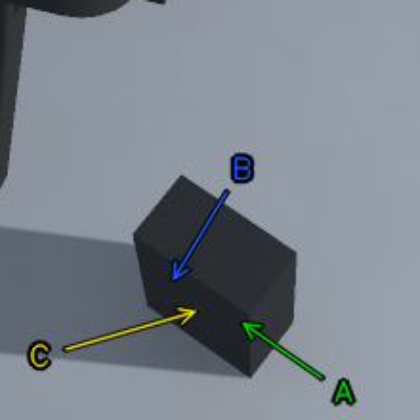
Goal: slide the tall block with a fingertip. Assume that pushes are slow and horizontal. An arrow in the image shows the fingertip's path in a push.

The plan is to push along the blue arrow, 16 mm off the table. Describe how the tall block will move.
It slides, and turns counterclockwise by about 35° (seen from above).
